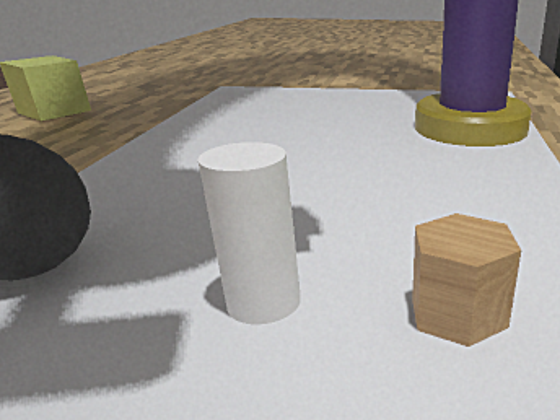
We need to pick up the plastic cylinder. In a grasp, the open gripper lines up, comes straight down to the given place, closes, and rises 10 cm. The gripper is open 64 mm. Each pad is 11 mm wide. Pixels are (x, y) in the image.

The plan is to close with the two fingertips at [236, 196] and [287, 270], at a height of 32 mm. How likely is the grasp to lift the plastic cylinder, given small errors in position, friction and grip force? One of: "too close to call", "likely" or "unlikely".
likely
